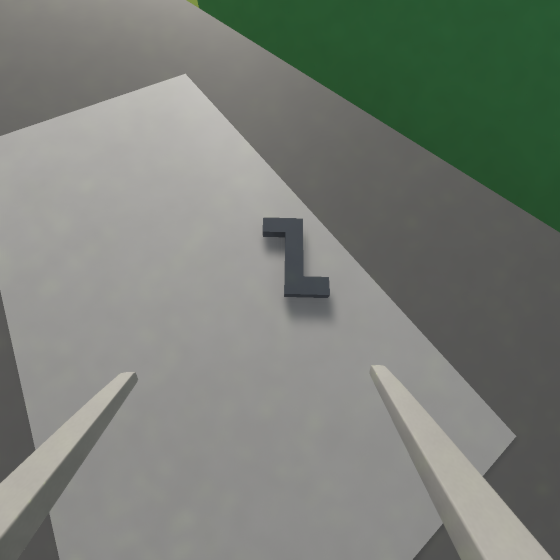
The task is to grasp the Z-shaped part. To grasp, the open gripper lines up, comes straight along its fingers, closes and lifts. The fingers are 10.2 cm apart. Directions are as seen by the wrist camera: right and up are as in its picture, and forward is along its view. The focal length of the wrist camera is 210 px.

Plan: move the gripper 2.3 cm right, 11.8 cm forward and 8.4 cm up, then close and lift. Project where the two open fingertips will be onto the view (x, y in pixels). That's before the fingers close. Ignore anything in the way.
(240, 236) and (342, 235)

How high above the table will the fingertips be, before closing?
2.7 cm

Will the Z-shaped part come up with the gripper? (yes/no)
no

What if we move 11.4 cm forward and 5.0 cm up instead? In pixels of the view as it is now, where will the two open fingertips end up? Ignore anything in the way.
(216, 271) and (320, 269)

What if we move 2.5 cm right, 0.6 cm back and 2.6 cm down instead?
(186, 448) and (436, 439)

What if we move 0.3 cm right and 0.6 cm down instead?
(143, 388) and (376, 381)

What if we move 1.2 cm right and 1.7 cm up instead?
(164, 335) and (397, 329)
